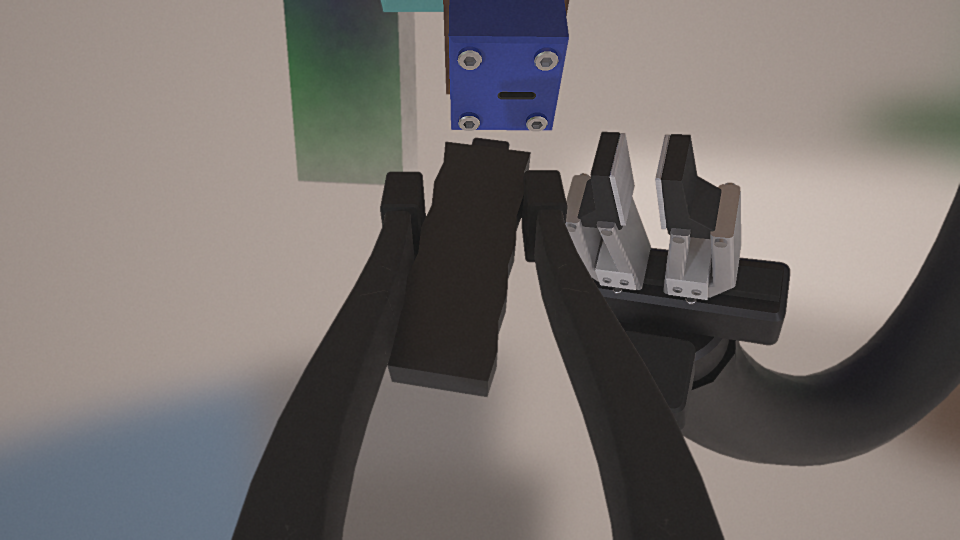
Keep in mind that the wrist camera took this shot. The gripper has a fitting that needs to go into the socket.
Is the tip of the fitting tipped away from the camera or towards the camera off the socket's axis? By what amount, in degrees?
away, 4 degrees
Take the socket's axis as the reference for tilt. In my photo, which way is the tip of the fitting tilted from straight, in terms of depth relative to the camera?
Away from the camera
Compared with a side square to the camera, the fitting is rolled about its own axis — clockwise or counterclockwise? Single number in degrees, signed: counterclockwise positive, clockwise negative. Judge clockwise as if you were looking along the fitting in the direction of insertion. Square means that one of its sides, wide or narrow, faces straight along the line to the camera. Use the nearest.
+8
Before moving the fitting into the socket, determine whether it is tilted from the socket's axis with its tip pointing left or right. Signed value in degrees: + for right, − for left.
+10
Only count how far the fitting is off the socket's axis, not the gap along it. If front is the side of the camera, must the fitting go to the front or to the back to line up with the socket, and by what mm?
To the back, 7 mm.
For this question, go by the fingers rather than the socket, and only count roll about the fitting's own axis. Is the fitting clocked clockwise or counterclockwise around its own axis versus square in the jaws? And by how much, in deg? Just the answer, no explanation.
0 degrees
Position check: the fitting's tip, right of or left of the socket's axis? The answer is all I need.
left
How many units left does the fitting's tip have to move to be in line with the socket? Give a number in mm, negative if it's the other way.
-7
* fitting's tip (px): (491, 141)
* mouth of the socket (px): (516, 95)
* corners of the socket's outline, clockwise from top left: (499, 92), (534, 93), (533, 98), (498, 98)
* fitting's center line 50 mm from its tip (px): (454, 308)
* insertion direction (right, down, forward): [-0.01, -0.86, 0.50]
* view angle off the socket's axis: 44 degrees
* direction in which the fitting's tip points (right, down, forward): [0.17, -0.82, 0.55]
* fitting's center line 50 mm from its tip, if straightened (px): (497, 318)
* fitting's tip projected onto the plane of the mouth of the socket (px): (489, 77)
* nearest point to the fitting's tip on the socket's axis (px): (520, 158)
